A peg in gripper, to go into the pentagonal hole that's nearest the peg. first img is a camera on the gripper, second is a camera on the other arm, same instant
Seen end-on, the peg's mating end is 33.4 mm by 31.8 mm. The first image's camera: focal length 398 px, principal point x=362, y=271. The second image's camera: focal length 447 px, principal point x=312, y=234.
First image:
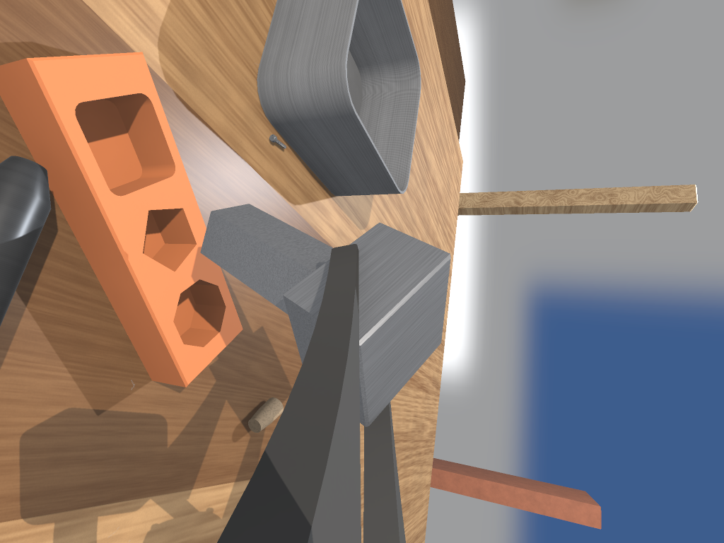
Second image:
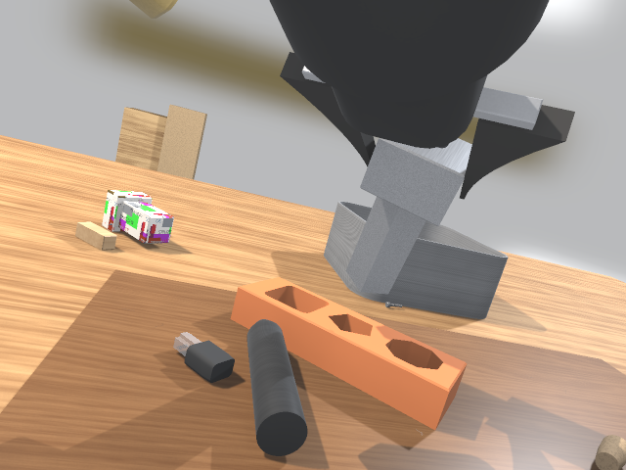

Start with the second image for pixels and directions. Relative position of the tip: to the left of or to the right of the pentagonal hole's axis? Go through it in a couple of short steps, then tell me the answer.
Tip at x=368, y=279, pentagonal hole at x=351, y=324
Gap along the axis ≈ 33.4 mm
Pushed straight in, it lands at x=355, y=322
Its miss has a component of 3.4 px to the right
Scale that way ≈ 1.41 px/mm
Offset = 3.4 / 1.41 = 2.4 mm
=> right
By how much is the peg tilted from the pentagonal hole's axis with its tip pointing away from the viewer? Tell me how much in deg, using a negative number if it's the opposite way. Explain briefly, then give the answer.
If it were straight, the peg would be seen about 75° from end-on
It's seen about 51° from end-on
Its tail end leans 75 - 51 = 24° toward the viewer, so its tip points away from the viewer
=> 24
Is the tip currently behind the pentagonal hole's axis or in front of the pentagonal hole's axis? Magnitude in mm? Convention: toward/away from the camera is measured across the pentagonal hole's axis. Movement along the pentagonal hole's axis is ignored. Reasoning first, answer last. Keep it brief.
The second image: tip at x=368, y=279, pentagonal hole at x=351, y=324
The first image: tip at x=229, y=233, pentagonal hole at x=170, y=237
Let g be the gap along the axis, d the offset away from the second image's camera, and s the offset to the right in the second image
s ≈ 2.4 mm
In the second image it looks 33.2 mm out along the axis: 0.93 g + 0.36 d = 33.2
In the first image it looks -2.3 mm across the axis (down is positive): -0.69 d + 0.72 s = -2.3
Solving: g = 33.4 mm, d = 5.8 mm
=> behind, 5.8 mm
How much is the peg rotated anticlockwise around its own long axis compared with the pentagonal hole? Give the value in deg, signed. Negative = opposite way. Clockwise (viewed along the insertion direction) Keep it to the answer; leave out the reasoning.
10
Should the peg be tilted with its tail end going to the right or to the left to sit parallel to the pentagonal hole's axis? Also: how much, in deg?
left, 6 degrees
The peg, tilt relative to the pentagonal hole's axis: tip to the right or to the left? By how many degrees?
left, 6 degrees
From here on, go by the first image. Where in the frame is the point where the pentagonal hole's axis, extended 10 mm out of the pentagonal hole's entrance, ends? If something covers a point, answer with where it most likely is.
x=185, y=237
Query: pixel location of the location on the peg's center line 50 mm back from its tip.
x=297, y=275
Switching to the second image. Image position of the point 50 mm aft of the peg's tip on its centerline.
x=394, y=224
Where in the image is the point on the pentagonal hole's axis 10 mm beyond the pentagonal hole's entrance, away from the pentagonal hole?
x=355, y=311
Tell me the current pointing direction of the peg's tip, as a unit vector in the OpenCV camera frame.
[-0.25, 0.77, 0.59]
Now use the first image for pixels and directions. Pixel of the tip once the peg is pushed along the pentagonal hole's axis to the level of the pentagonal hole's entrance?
x=179, y=233
